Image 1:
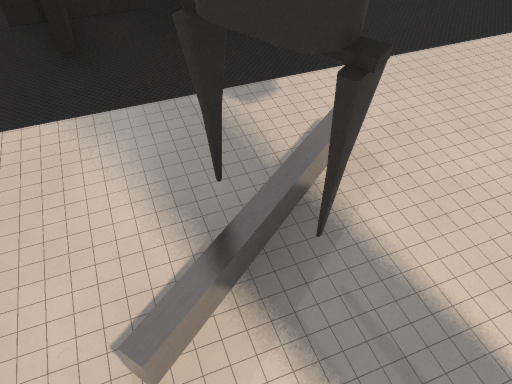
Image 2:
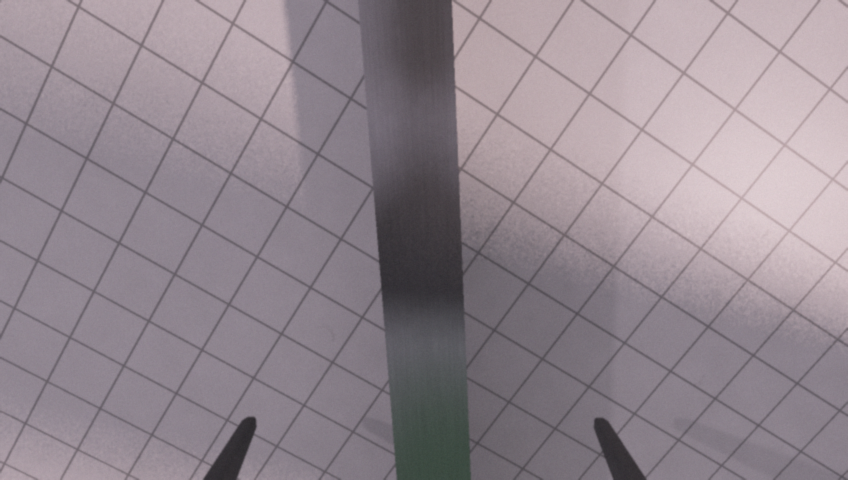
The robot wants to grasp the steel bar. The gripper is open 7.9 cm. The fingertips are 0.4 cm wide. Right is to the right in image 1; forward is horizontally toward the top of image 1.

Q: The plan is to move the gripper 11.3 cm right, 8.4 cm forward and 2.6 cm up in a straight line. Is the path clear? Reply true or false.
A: true
